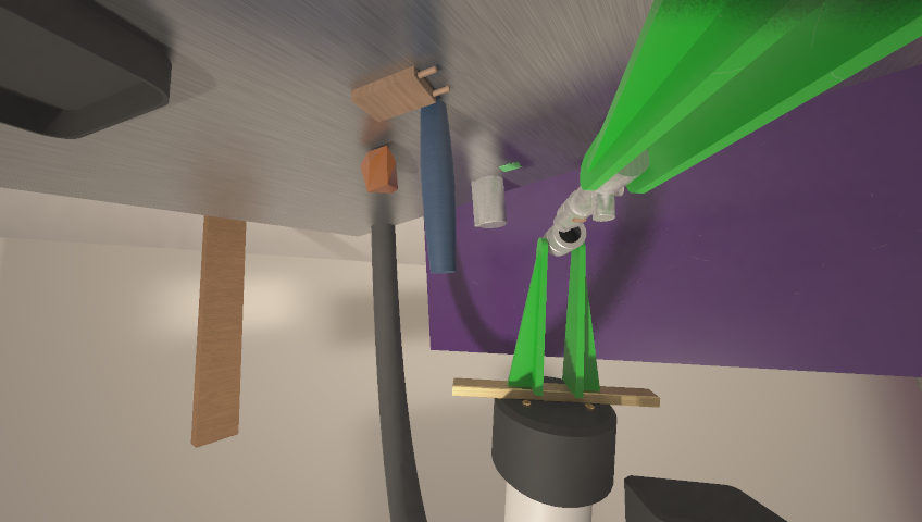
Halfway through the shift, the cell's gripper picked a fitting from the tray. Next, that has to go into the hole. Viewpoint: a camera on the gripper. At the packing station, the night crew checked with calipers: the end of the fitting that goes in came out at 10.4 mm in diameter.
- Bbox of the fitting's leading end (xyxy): [553, 213, 572, 231]
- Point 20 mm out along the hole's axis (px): (584, 221)
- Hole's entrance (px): (569, 232)
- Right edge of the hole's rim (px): (580, 232)
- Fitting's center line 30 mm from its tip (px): (584, 200)
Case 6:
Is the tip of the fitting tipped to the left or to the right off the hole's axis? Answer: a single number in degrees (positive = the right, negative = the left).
0
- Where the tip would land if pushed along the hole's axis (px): (562, 223)
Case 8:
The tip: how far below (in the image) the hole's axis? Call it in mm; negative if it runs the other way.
-5.0
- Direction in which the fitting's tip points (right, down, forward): [0.01, 0.21, 0.98]
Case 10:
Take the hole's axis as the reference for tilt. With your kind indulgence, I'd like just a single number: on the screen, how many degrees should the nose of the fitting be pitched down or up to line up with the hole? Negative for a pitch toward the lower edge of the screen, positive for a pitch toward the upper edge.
+2°
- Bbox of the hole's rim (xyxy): [559, 222, 580, 242]
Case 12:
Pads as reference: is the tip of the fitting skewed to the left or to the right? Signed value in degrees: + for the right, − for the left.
0
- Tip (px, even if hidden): (563, 222)
